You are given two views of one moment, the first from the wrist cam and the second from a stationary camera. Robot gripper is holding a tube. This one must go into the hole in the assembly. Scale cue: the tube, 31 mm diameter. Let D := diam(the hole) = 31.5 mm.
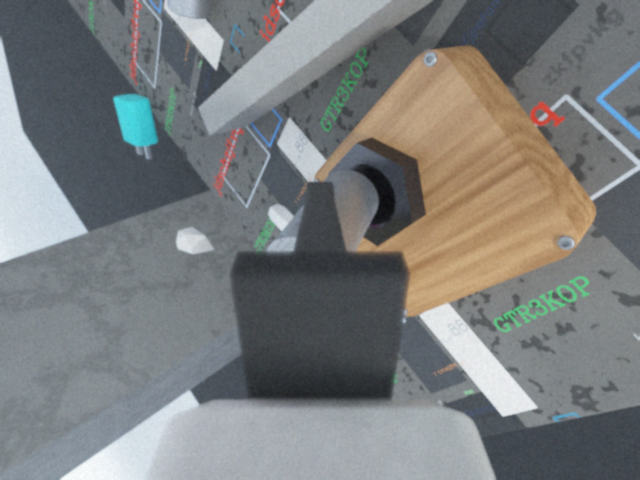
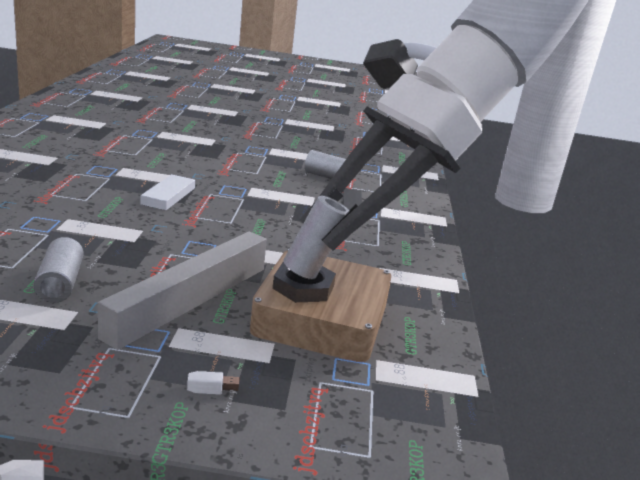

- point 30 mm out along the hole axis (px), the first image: (328, 216)
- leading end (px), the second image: (299, 268)
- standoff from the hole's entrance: 7.0 mm
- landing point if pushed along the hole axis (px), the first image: (357, 193)
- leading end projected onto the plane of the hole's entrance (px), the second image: (298, 275)
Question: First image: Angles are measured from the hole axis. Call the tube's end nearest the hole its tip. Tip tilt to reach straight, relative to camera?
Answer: 15° toward the camera.
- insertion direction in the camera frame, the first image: [0.68, -0.38, 0.63]
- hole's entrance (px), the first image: (367, 196)
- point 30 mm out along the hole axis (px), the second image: (309, 242)
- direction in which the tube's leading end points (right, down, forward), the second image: [-0.47, 0.83, 0.28]
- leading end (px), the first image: (348, 198)
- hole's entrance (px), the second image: (305, 274)
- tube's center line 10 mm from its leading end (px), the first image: (342, 207)
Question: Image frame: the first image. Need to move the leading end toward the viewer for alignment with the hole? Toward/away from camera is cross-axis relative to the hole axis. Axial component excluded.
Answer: yes
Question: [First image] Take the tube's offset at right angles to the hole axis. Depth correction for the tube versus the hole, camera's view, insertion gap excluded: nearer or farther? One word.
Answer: nearer
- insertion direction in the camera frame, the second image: [-0.13, 0.89, 0.43]
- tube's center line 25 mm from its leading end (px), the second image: (313, 243)
